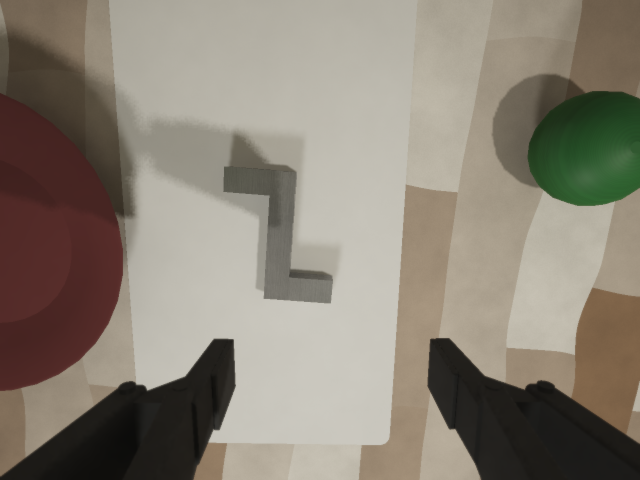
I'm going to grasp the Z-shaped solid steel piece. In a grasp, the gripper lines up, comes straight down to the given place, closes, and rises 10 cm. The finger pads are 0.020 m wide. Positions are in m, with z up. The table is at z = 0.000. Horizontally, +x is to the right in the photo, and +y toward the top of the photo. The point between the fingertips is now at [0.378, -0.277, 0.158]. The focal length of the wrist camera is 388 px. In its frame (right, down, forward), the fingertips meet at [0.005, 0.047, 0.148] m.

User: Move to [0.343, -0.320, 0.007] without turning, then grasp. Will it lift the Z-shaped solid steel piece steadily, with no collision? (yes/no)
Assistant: no
